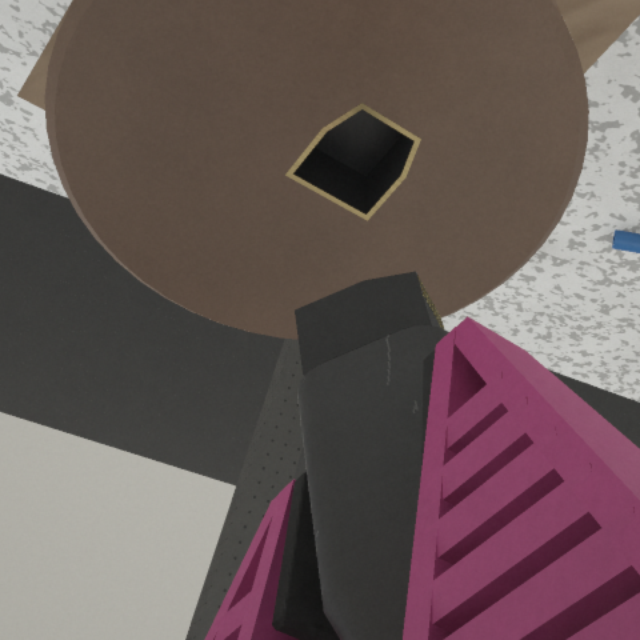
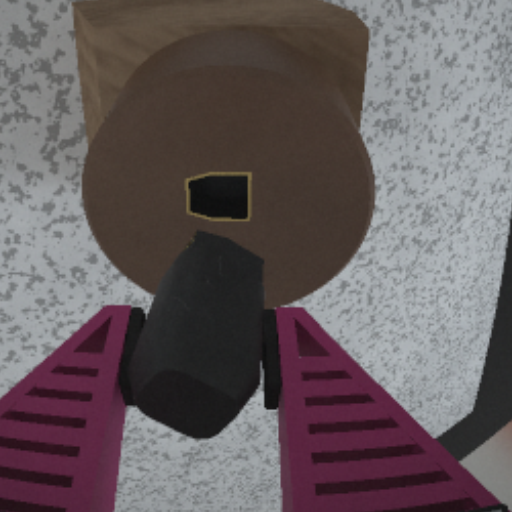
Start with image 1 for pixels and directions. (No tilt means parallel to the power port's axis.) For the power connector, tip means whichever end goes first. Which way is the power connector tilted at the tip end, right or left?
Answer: Left
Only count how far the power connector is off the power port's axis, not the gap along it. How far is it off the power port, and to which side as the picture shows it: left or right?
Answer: 2 mm to the right
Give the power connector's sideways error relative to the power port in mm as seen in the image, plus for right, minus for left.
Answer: +2 mm
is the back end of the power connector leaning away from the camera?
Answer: yes
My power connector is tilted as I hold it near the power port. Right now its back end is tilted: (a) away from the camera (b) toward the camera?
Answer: a
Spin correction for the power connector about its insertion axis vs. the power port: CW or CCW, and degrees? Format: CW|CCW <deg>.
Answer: CCW 32.0
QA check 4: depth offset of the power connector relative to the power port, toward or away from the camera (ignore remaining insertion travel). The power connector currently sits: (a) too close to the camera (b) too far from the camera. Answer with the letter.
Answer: b
